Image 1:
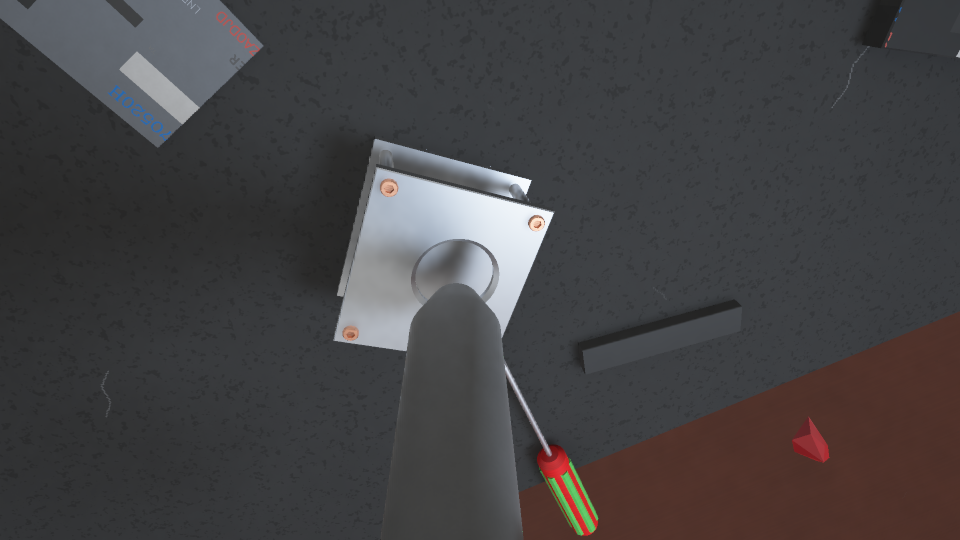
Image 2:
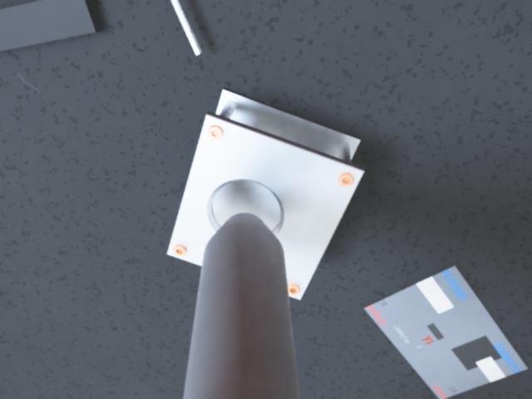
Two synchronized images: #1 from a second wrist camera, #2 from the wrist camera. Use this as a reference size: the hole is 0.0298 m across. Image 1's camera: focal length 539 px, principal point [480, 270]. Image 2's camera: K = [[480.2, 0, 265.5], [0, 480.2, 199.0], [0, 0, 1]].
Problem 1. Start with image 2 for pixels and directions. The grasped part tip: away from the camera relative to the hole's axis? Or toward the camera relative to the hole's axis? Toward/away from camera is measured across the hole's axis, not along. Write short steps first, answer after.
Image 2: tip at [244, 231], hole at [245, 214]
Image 1: tip at [455, 304], hole at [455, 278]
Let g be the gap along the axis, d the offset away from image 2's camera, and s the offset to the right in image 2
s ≈ 1.8 mm
In image 2 it looks 6.6 mm out along the axis: 0.53 g + 0.85 d - 0.01 s = 6.6
In image 1 it looks 8.5 mm out along the axis: 0.53 g - 0.75 d - 0.39 s = 8.5
Solving: g = 15.1 mm, d = -1.6 mm
So: toward

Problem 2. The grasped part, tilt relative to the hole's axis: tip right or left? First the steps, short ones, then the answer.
Tip at [244, 231]
50 mm back along its center line: [243, 322]
If it were straight, that would be at [218, 320]
The difference has a component of 24.3 px right
At about 3.29 px/mm, that's 24.3 / 3.29 = 7.4 mm
Its back end leans asin(7.4 / 50) = 9° that way, so its tip points left
So: left
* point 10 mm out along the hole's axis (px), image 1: [459, 292]
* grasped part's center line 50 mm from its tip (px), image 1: [454, 405]
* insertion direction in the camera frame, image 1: [-0.18, -0.49, 0.85]
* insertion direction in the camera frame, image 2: [0.12, -0.48, 0.87]
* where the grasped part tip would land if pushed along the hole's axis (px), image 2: [250, 211]
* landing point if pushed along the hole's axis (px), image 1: [450, 282]

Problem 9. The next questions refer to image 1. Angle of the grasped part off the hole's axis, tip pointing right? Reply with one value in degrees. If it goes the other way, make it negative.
8
